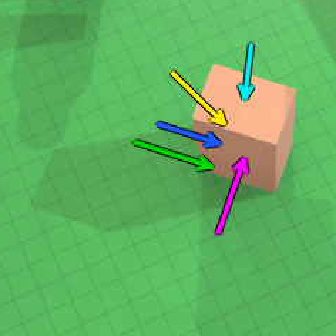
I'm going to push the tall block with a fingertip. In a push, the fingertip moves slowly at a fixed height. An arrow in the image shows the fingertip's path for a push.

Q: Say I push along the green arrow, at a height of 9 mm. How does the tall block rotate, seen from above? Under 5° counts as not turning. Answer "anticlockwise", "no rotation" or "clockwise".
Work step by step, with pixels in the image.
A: The push goes from [135, 142] to [210, 166].
In the image, it goes mostly right.
The center of mass is at [246, 131]. Projected to the push's height, it's at [247, 151].
The push's line passes below the center of mass.
Pushing right, below the center of mass, turns it counterclockwise.
Answer: anticlockwise
